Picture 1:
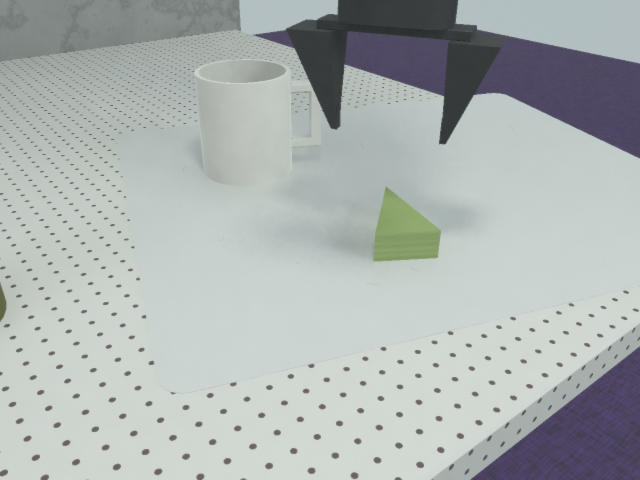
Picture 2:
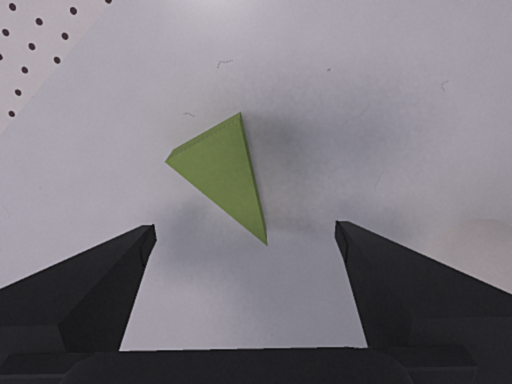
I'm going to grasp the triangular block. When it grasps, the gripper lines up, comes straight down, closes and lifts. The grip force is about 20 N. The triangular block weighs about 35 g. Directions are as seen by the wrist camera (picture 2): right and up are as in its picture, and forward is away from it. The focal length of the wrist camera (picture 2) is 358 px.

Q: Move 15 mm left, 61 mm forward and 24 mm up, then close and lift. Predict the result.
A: It's held firmly, and lifts cleanly.

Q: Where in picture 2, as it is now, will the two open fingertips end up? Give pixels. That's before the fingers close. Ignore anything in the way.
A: (160, 177) and (284, 175)

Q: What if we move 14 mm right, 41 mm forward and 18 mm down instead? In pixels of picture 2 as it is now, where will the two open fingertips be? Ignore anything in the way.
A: (204, 259) and (343, 256)

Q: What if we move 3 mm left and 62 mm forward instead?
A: (181, 220) and (306, 217)

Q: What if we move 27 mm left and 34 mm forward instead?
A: (120, 224) and (264, 221)

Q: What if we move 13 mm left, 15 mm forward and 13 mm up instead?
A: (135, 197) and (296, 194)
